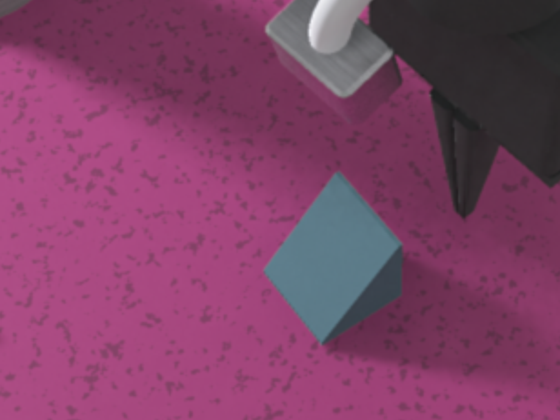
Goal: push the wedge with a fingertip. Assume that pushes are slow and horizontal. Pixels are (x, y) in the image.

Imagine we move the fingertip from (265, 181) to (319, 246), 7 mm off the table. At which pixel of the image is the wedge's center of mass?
(342, 259)

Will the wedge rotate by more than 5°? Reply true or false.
false
